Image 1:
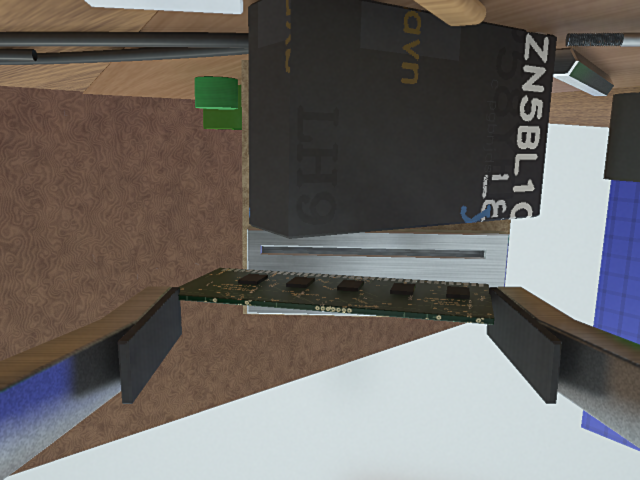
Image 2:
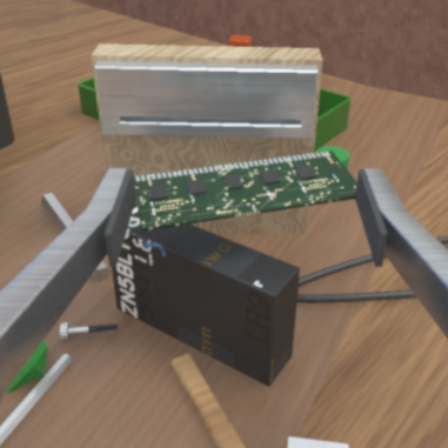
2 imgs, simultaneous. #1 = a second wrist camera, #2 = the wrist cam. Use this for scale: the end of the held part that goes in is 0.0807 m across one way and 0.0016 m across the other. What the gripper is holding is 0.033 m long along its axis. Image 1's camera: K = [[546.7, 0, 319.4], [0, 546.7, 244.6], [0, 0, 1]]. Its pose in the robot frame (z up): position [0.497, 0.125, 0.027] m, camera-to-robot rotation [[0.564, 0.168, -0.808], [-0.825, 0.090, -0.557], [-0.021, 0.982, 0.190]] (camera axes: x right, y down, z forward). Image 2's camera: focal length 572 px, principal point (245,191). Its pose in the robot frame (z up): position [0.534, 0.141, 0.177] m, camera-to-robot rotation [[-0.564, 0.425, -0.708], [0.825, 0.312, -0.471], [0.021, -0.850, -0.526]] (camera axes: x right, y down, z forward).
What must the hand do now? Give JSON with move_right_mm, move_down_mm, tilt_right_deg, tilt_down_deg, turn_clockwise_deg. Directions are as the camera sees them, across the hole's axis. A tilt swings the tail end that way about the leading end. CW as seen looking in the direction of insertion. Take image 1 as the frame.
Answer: {"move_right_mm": 11.9, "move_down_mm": 0.3, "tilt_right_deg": 15, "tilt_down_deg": 1, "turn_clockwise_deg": 1}
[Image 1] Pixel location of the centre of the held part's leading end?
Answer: (345,277)
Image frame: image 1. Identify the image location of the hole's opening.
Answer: (373,252)
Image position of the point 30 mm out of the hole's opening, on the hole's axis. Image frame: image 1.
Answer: (382,271)
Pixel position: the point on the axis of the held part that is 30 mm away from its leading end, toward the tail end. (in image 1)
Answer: (320,304)
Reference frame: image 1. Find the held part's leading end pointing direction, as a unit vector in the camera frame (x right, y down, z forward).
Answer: [0.25, -0.16, 0.95]
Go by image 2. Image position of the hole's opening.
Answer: (210,121)
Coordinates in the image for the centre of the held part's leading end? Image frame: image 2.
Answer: (235,164)
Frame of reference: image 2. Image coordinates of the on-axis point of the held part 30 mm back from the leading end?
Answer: (256,206)
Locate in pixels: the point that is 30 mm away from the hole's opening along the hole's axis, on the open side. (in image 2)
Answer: (206,152)
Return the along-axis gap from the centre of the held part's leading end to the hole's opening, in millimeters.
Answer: 39.1 mm
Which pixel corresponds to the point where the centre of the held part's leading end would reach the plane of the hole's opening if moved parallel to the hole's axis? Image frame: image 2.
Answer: (237,122)
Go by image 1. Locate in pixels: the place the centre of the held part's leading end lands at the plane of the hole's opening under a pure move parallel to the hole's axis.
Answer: (340,251)
